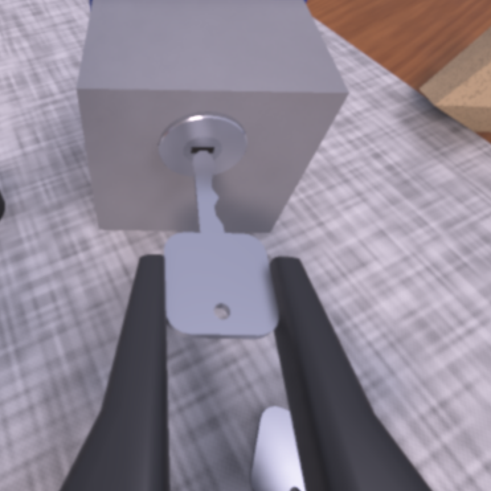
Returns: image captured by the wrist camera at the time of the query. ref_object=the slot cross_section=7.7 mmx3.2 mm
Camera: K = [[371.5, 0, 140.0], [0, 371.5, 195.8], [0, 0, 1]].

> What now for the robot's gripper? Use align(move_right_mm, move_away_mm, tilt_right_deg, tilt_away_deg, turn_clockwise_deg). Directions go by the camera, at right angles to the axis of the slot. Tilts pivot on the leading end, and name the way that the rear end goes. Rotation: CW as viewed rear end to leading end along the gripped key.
align(0.0, 0.0, 0, 0, 0)
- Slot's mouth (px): (202, 150)
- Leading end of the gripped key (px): (202, 153)
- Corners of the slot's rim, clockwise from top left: (191, 146), (214, 147), (213, 153), (190, 153)
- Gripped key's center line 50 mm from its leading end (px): (219, 299)
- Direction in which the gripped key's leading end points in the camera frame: [0.02, -0.81, 0.59]
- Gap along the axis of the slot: 1.3 mm
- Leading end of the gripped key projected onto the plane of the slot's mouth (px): (202, 150)
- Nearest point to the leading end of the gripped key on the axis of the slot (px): (202, 153)
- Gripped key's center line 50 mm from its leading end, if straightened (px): (219, 299)
